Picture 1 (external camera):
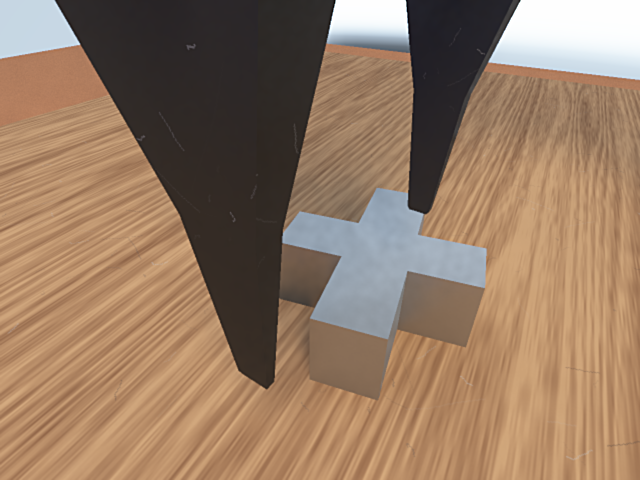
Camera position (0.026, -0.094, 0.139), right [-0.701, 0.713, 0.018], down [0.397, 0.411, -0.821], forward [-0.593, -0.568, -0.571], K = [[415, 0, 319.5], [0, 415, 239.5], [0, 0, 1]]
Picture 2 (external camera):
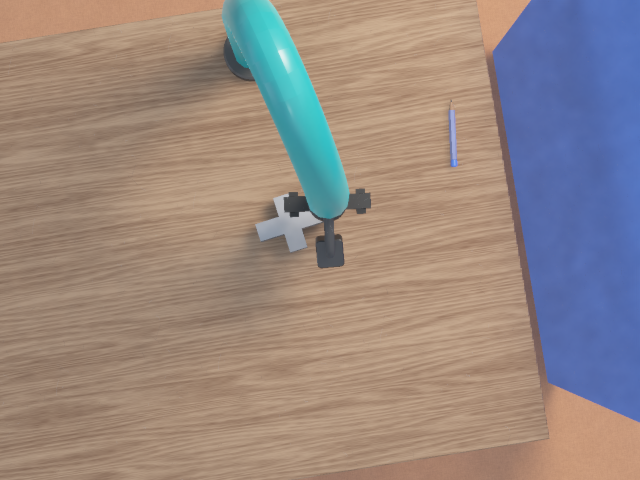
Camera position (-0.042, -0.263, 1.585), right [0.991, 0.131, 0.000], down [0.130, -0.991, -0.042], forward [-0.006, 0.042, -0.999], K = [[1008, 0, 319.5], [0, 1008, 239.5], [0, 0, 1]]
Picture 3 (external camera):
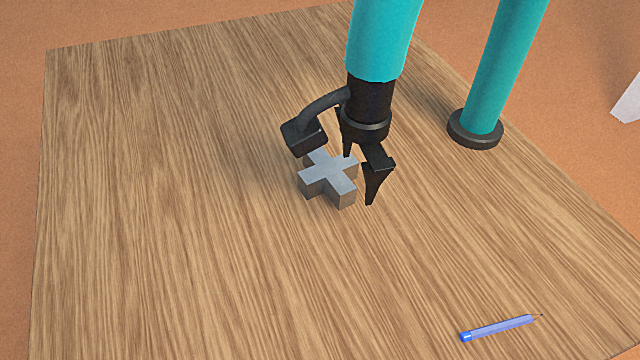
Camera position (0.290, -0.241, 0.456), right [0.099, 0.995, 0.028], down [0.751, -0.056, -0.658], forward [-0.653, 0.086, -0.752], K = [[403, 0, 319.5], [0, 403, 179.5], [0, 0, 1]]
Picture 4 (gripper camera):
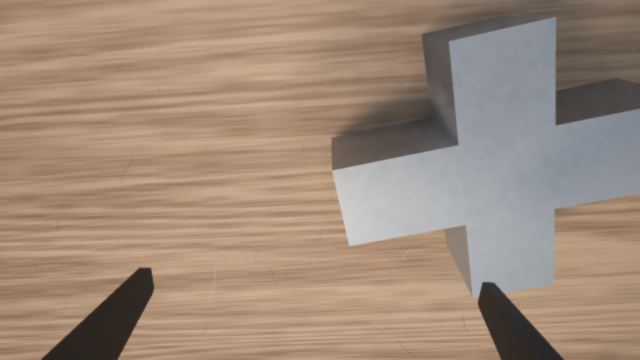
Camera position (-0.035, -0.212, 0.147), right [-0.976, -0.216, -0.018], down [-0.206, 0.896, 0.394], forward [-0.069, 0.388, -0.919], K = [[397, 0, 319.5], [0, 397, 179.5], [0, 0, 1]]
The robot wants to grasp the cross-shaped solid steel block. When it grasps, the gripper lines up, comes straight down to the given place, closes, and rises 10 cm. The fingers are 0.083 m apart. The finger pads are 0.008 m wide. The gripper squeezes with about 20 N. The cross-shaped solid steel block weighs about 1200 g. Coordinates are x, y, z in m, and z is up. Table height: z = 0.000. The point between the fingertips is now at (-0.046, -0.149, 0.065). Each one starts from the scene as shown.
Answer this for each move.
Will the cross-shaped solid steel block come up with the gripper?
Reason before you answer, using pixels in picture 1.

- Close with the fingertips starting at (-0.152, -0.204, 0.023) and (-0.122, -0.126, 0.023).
Open fingertips: (399, 204) and (510, 296)
Their height above the table: 0.023 m
Way in: clear.
The fingers overlap it by 0.011 m from their tips.
They meet a corner or a slope.
That's too steep for friction to hold.
Answer: No.

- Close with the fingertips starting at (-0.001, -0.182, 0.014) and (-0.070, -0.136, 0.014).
Open fingertips: (182, 410) and (417, 370)
Their height above the table: 0.014 m
Way in: clear.
The fingers overlap it by 0.020 m from their tips.
They only catch its edge, so the first finger pushes it aside.
Answer: No.
